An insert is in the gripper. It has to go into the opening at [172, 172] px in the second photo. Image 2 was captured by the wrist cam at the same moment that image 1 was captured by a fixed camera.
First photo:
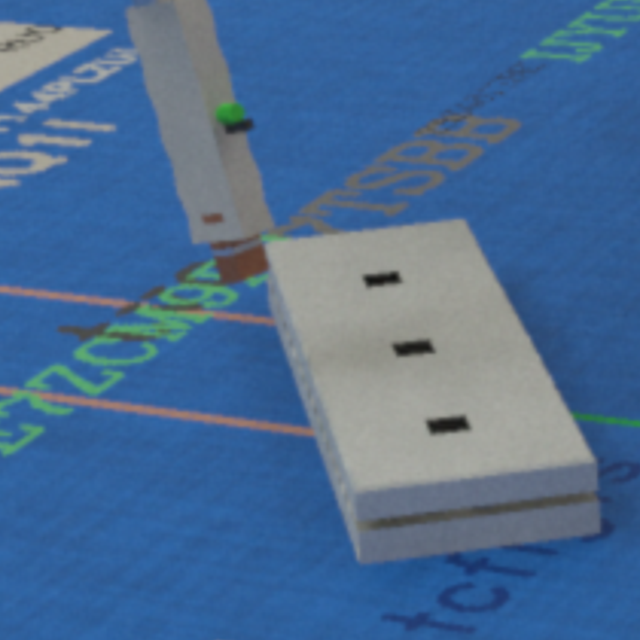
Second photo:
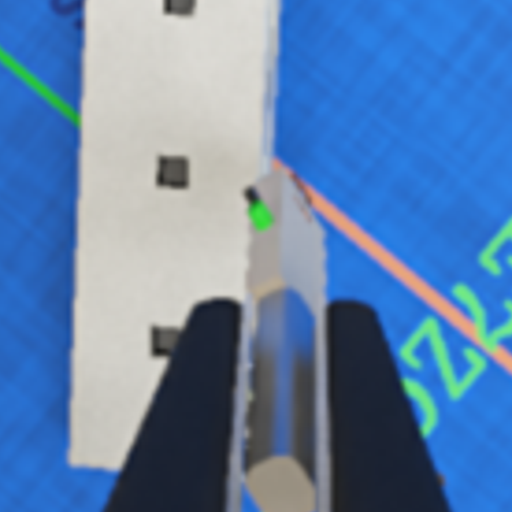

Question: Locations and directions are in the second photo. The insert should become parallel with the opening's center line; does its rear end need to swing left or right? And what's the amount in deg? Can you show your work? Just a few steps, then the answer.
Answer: Leading end at (289, 192)
50 mm back along its center line: (284, 429)
If it were straight, that would be at (180, 312)
The difference has a component of 98.3 px right
At about 11.4 px/mm, that's 98.3 / 11.4 = 8.6 mm
Its rear end leans asin(8.6 / 50) = 10° that way, so its leading end points left
Final answer: 10° left

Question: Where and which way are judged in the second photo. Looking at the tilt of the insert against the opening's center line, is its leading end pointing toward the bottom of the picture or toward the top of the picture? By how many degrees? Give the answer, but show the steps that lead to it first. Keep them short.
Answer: Leading end at (289, 192)
50 mm back along its center line: (284, 429)
If it were straight, that would be at (180, 312)
The difference has a component of 119.4 px toward the bottom of the picture
At about 11.47 px/mm, that's 119.4 / 11.47 = 10.4 mm
Its rear end leans asin(10.4 / 50) = 12° that way, so its leading end points toward the top of the picture
Final answer: 12° up

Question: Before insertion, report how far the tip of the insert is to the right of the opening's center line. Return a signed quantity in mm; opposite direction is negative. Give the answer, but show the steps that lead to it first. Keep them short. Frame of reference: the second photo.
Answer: Leading end at (289, 192), opening at (172, 172)
Gap along the axis ≈ 10.8 mm
Pushed straight in, it lands at (304, 174)
Its miss has a component of 132.2 px right
Scale that way ≈ 7.53 px/mm
Offset = 132.2 / 7.53 = 17.6 mm
Final answer: 17.6
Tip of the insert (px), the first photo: (246, 276)
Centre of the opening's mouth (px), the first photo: (413, 348)
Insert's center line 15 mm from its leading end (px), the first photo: (206, 142)
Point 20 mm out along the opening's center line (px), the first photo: (400, 173)
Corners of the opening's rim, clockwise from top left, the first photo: (390, 343), (429, 338), (436, 352), (396, 357)
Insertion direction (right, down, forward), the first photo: [0.07, 0.96, 0.27]
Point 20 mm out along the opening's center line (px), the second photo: (126, 204)
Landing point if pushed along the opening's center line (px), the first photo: (254, 370)
